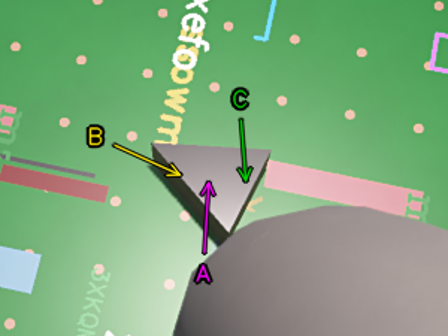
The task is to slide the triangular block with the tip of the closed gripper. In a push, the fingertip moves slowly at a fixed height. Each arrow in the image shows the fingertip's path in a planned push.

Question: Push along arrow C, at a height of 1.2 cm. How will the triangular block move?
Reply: It slides, and turns clockwise by about 35° (seen from above).

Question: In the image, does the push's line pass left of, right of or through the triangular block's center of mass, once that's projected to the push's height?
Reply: Right of it

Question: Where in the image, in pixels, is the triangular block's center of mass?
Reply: [215, 184]

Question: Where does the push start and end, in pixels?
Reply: From [241, 119] to [245, 180]
